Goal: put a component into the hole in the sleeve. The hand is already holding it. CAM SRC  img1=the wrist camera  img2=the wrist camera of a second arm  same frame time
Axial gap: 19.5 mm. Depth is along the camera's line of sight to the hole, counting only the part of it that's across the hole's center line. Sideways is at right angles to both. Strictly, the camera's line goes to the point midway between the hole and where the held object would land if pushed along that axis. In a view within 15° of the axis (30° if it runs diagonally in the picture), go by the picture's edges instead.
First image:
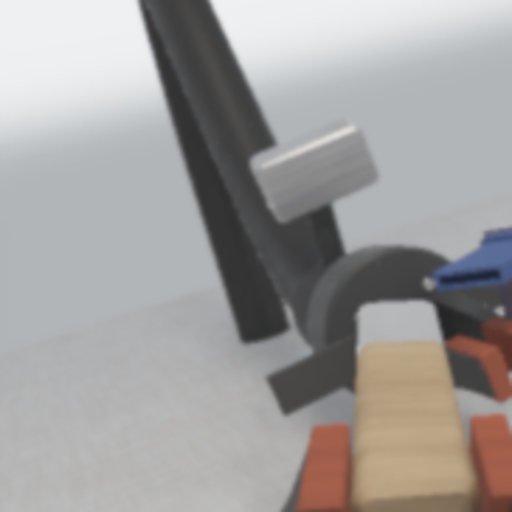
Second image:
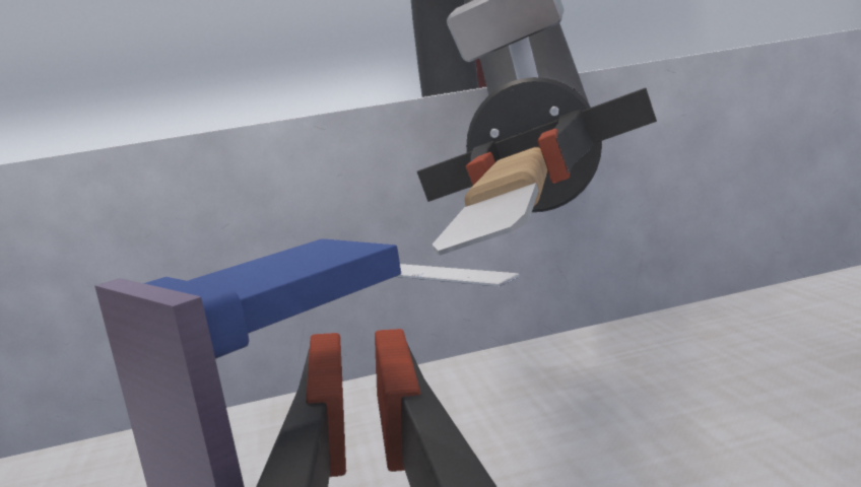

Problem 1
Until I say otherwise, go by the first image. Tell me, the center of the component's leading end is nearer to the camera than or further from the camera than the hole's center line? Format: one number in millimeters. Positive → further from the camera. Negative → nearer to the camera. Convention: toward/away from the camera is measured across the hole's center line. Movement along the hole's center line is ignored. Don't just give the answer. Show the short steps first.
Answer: The first image: leading end at (396,304), hole at (468,278)
The second image: leading end at (474,241), hole at (359,255)
Let g be the gap along the axis, d the offset away from the first image's camera, and s the offset downward in the first image
s ≈ -5.0 mm
In the first image it looks 24.2 mm out along the axis: 0.57 g + 0.82 d + 0.01 s = 24.2
In the second image it looks 25.2 mm out along the axis: 0.81 g + 0.47 d - 0.34 s = 25.2
Solving: g = 19.9 mm, d = 15.8 mm
Answer: 15.8
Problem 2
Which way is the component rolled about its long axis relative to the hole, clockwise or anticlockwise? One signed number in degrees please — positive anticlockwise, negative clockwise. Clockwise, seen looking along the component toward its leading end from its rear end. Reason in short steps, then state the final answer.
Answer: Across its leading end, its midline runs from (369,305) to (422,302)
Matched to the hole, that would run from (370,311) to (422,297)
So it's rolled about 13° clockwise
Answer: -13
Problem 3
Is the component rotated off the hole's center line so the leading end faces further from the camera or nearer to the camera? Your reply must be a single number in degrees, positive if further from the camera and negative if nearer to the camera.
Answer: 33
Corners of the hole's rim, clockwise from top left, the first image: (437,277), (497,269), (500,279), (439,286)
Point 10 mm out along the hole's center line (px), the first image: (453,287)
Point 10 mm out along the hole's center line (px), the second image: (392,244)
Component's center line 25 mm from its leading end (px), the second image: (487,220)
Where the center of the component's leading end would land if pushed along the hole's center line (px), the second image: (411,265)
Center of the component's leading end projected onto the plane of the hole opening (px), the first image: (427,285)
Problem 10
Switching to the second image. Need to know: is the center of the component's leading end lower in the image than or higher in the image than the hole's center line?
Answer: Lower
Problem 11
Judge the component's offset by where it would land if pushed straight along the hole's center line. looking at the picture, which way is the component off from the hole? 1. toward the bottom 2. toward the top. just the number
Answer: 1
